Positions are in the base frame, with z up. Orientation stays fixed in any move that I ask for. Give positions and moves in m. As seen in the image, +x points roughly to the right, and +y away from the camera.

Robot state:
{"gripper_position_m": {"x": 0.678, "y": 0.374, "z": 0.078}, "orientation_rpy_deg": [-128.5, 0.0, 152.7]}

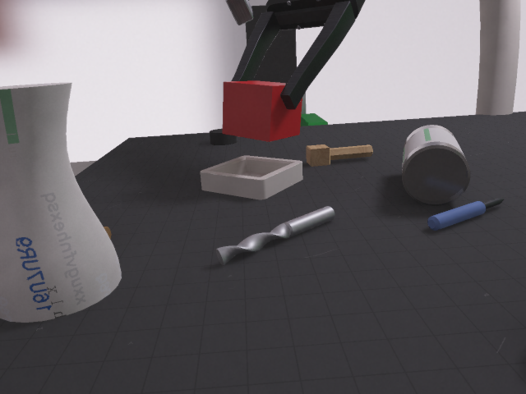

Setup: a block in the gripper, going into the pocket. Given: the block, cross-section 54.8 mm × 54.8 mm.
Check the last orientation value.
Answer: [-128.5, 0.0, 152.7]

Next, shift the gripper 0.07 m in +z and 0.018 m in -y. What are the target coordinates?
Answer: {"x": 0.678, "y": 0.356, "z": 0.148}
